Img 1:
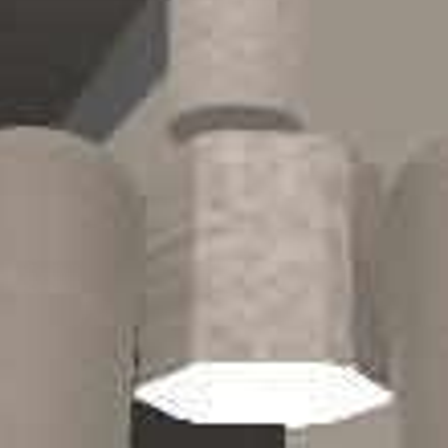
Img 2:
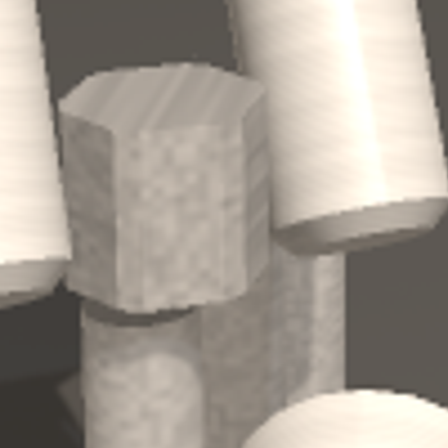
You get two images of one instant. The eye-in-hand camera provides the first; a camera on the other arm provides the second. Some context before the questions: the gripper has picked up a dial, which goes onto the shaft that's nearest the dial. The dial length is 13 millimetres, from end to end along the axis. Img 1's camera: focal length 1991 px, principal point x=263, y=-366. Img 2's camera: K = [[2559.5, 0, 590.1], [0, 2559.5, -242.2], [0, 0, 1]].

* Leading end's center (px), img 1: x=263, y=169
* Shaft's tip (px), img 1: x=235, y=130
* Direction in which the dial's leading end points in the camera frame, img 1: [0.00, -0.82, 0.57]
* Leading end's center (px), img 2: x=167, y=273
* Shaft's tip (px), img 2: x=141, y=302
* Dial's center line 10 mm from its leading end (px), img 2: x=163, y=140
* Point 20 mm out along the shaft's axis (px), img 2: x=134, y=34
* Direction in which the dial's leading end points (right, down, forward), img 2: [-0.01, 0.98, 0.21]
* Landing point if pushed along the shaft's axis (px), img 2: x=167, y=301
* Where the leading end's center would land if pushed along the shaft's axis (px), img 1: x=263, y=134

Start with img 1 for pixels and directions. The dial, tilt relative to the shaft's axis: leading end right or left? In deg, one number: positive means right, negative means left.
0

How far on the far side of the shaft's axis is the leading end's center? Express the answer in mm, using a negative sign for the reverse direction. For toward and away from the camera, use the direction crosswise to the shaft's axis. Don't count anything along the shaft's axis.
0.7
